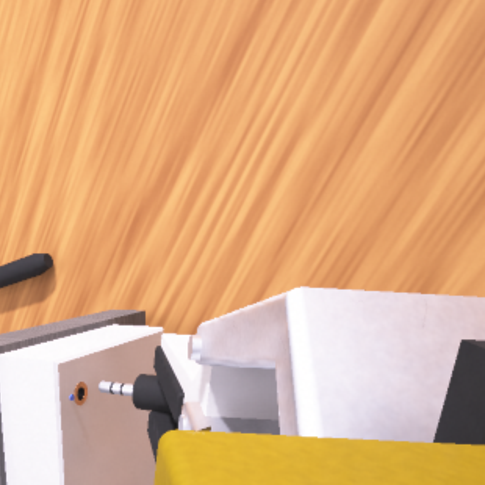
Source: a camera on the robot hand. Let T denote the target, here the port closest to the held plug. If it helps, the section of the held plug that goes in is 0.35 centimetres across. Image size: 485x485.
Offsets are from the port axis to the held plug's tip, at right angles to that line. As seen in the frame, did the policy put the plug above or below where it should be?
Above
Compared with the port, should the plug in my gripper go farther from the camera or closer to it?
It should go closer to the camera.
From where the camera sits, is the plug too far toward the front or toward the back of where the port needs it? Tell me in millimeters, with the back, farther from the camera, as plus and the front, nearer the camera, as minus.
+4 mm
